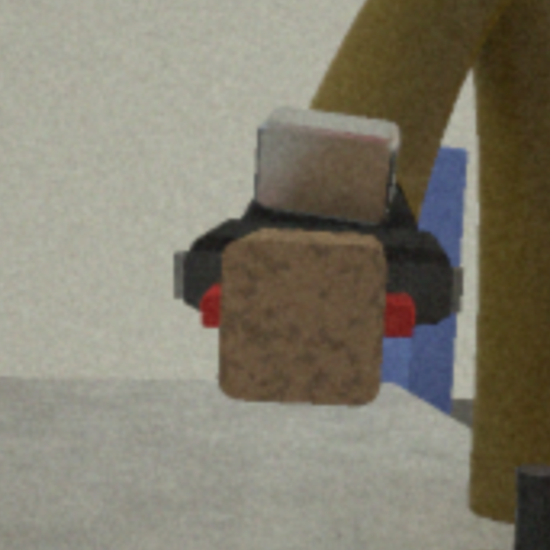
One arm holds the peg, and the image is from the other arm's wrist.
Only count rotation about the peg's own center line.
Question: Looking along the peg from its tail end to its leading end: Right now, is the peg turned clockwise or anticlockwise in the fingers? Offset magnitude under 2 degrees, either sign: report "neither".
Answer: neither

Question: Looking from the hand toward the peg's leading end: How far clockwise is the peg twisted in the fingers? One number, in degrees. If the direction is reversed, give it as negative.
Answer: 0
